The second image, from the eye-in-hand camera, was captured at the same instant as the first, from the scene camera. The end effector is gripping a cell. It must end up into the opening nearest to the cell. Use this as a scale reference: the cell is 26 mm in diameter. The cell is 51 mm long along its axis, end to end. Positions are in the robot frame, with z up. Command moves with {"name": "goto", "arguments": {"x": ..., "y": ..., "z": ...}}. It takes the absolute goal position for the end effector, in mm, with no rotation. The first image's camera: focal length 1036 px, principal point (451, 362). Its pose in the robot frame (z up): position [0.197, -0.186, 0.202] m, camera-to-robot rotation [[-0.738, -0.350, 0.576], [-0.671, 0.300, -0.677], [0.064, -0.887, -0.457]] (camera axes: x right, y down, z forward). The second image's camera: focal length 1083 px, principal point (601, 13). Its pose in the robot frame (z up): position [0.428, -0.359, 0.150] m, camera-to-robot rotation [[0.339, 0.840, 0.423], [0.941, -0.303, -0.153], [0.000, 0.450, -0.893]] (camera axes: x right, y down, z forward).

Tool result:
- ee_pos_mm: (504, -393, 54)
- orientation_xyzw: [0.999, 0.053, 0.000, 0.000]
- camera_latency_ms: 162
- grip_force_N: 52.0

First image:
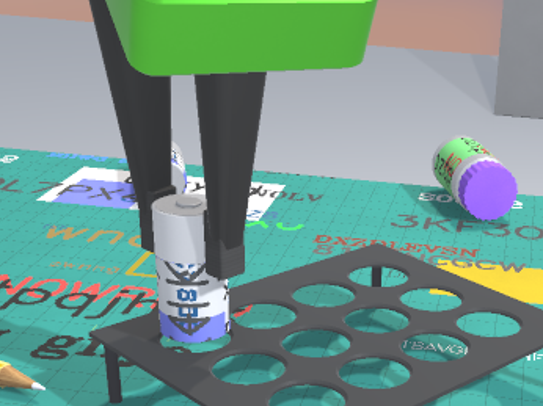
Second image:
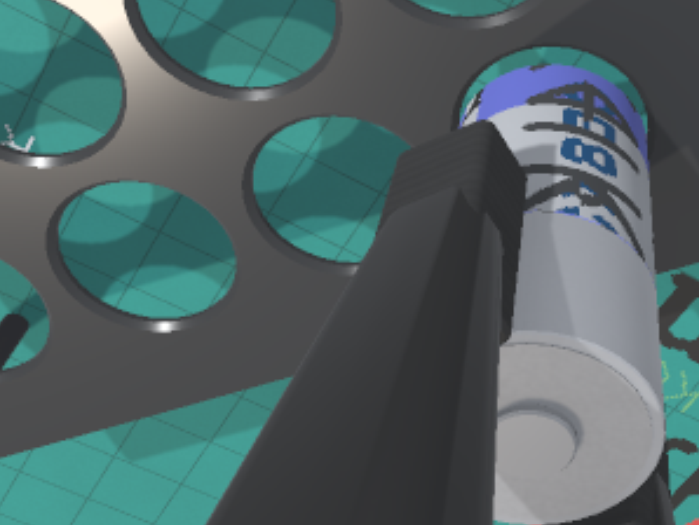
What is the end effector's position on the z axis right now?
54 mm
